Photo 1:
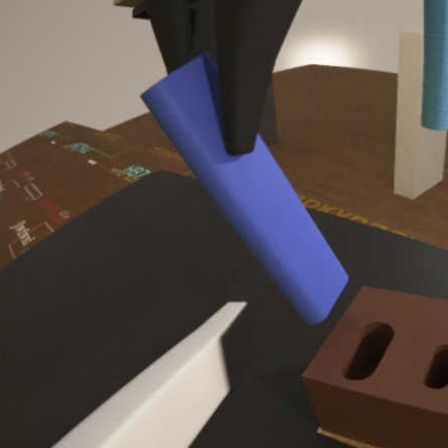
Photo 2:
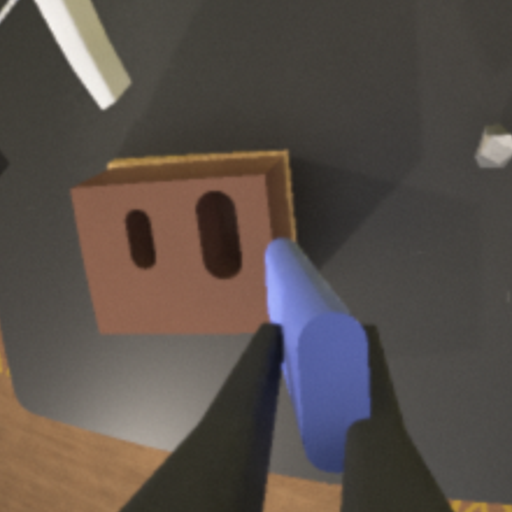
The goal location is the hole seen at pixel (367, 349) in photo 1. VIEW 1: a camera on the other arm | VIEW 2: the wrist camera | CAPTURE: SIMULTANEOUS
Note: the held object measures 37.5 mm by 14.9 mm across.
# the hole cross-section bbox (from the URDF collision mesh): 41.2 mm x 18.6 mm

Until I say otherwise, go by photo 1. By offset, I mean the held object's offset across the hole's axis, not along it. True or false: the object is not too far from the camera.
False
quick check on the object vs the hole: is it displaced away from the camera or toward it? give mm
away from the camera, 31.3 mm
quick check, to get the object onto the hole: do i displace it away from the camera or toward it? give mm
toward the camera, 31.3 mm
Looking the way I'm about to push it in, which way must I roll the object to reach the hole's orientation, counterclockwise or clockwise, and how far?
Counterclockwise, 3°.
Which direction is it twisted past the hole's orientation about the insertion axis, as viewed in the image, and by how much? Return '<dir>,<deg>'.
clockwise,3
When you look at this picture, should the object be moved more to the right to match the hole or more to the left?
right
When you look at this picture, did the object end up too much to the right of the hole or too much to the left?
left
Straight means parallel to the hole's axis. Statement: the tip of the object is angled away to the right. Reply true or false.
true
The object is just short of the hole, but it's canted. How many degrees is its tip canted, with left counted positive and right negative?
-18°
